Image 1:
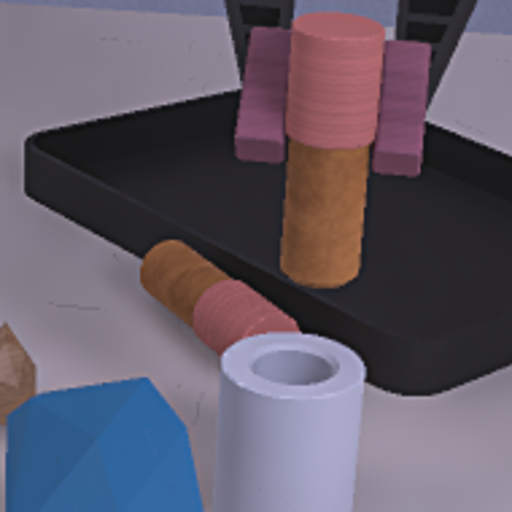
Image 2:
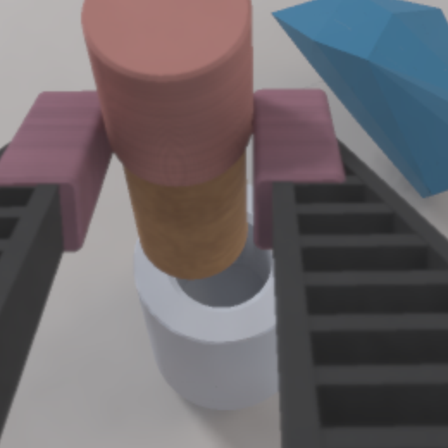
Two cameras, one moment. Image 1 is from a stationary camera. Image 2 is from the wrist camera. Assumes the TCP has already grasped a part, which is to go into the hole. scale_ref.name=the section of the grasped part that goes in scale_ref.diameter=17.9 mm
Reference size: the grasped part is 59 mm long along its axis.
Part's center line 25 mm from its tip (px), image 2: (184, 157)

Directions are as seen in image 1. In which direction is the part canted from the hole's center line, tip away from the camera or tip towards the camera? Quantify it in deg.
0 degrees

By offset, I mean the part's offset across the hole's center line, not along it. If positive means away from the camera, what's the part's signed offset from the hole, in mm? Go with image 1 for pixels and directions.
+5 mm

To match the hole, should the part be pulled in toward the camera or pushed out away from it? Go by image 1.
Pulled in
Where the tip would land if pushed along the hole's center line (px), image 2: (199, 284)
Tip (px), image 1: (318, 275)
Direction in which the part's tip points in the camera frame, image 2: [-0.01, 0.55, 0.83]
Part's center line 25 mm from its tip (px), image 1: (327, 173)
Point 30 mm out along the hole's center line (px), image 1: (302, 243)
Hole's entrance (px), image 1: (293, 363)
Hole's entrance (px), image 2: (222, 257)
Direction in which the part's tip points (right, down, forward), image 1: [-0.09, 0.91, 0.40]
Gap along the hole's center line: 20 mm
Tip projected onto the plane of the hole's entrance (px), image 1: (312, 355)

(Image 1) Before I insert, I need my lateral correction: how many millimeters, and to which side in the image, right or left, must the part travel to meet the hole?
4 mm, left

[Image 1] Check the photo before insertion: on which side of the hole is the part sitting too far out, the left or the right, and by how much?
The right, 4 mm
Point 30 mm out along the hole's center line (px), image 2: (216, 178)
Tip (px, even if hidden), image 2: (194, 234)
